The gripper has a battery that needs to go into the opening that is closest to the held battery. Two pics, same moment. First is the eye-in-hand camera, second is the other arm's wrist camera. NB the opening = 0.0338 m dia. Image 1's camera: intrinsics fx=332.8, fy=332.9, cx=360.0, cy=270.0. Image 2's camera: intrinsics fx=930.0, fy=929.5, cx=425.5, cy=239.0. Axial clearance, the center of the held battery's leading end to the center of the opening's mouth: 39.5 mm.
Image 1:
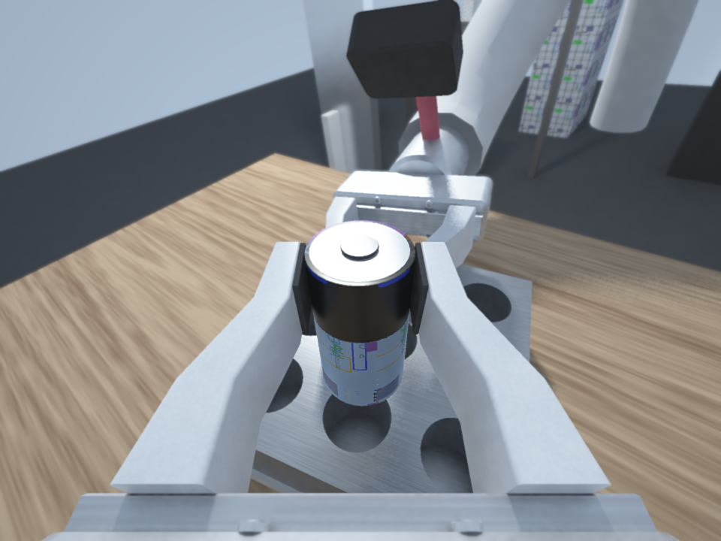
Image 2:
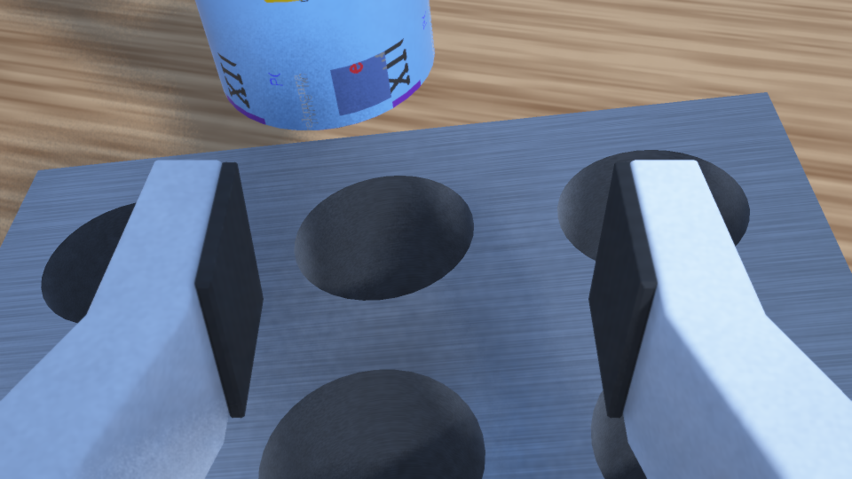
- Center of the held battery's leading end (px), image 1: (362, 368)
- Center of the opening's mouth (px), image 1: (357, 415)
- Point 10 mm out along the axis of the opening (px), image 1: (356, 406)
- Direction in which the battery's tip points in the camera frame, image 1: [0.02, 0.77, 0.64]
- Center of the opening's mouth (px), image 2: (383, 233)
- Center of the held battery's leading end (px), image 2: (328, 63)
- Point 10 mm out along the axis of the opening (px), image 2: (374, 192)
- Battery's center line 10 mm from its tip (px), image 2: (316, 7)
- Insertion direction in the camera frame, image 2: [0.13, 0.72, 0.68]
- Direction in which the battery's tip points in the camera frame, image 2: [0.10, 0.69, 0.72]
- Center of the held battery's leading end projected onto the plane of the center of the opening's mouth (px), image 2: (372, 247)
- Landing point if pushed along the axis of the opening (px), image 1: (363, 410)
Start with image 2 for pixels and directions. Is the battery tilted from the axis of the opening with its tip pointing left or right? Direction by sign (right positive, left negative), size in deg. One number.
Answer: -1
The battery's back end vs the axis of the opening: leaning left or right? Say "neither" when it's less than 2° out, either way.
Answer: neither
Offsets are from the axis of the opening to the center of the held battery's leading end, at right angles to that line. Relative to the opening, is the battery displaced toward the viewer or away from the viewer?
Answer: Toward the viewer
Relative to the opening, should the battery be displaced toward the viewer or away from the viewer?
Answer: Away from the viewer
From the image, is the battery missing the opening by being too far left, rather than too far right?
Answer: Yes
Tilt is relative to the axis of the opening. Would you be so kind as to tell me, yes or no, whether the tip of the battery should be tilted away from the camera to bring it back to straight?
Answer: No
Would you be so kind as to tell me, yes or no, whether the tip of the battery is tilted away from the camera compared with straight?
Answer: Yes
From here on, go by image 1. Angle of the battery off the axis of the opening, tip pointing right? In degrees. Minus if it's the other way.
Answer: 1
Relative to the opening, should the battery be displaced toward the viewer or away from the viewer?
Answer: Toward the viewer
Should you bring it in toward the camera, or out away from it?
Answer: In toward the camera
